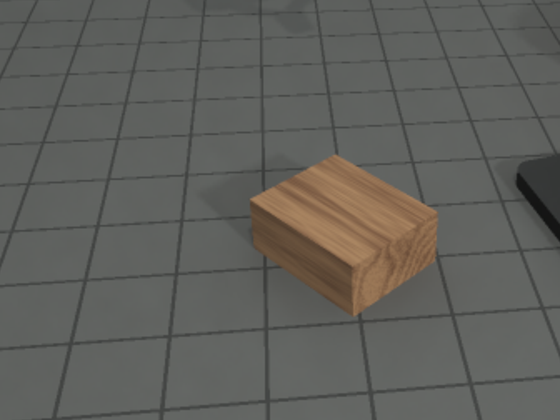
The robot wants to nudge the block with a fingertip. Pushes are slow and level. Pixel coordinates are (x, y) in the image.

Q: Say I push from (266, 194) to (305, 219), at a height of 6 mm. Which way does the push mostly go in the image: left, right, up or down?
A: right

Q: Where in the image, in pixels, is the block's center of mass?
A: (343, 230)

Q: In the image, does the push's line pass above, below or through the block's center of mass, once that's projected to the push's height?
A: Through it

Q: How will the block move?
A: It slides along with almost no turn.
